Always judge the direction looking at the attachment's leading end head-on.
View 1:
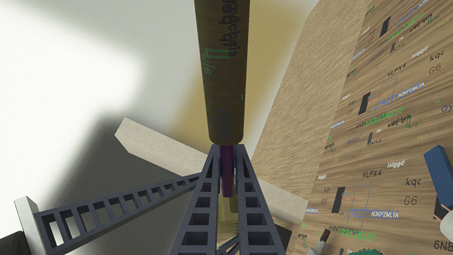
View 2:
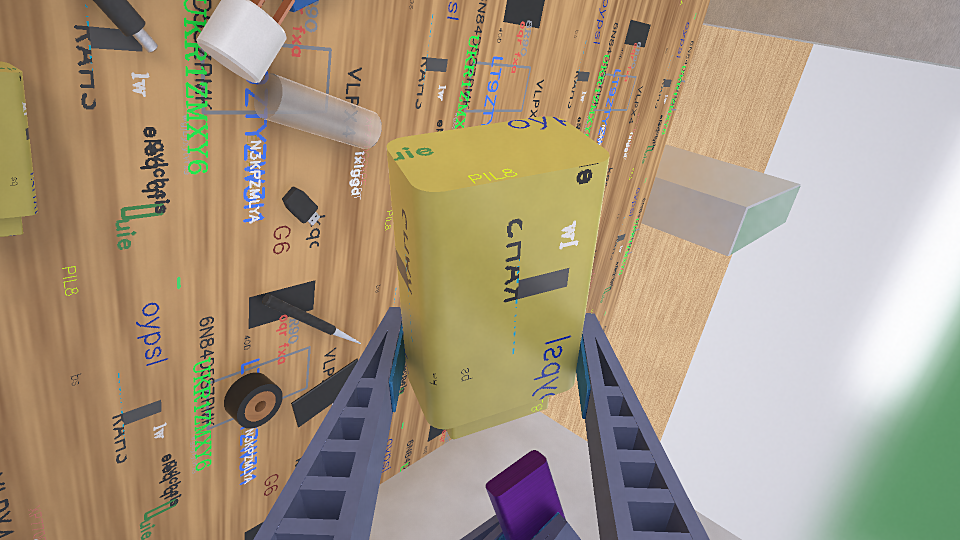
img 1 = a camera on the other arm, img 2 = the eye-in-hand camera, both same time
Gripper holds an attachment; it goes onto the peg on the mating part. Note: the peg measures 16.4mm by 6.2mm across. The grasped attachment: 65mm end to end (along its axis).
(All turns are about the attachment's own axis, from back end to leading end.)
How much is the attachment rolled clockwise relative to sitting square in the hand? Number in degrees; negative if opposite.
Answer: +25
